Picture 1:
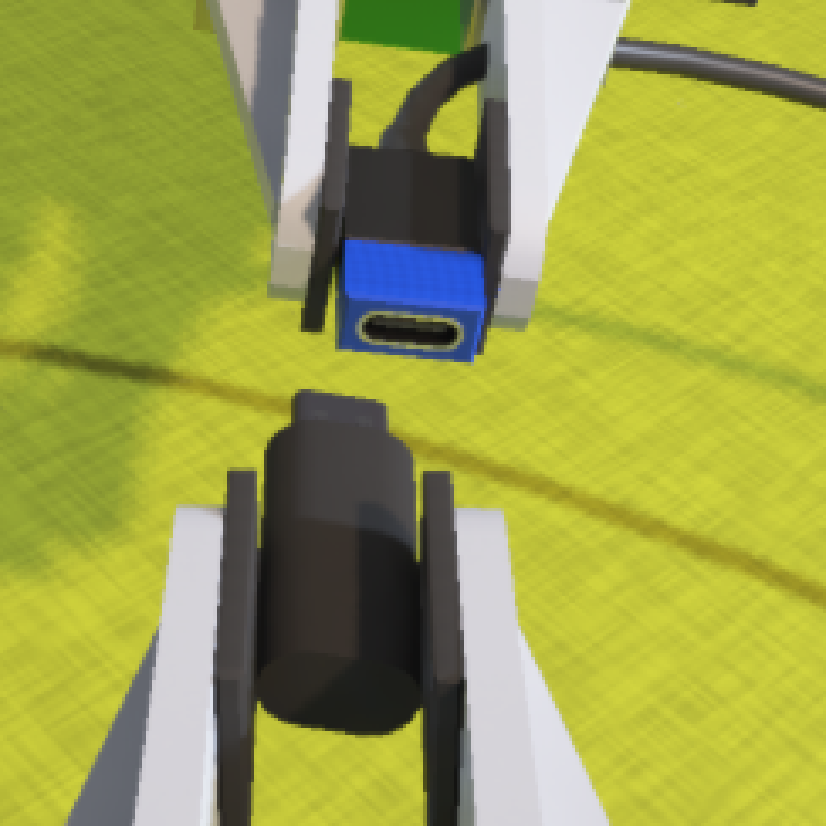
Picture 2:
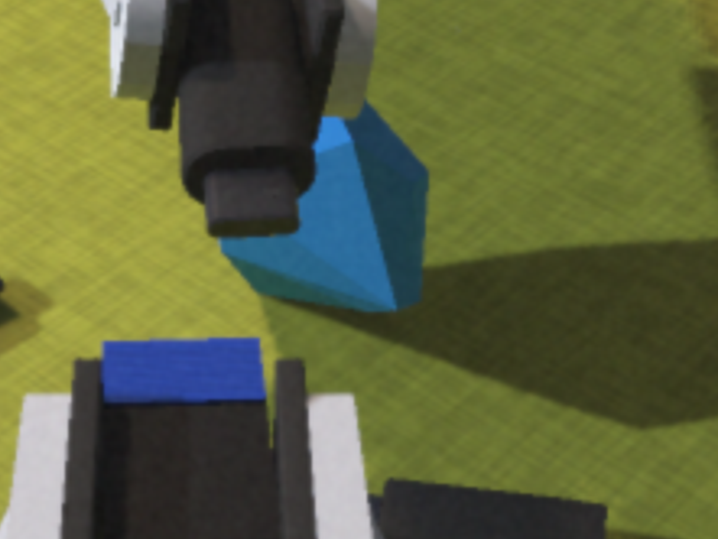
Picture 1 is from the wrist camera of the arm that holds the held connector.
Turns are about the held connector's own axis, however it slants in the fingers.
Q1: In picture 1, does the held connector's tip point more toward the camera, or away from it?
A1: Away
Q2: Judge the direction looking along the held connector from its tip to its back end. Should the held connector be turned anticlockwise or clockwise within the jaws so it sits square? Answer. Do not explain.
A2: Clockwise
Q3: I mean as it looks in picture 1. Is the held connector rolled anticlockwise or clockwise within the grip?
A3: Clockwise
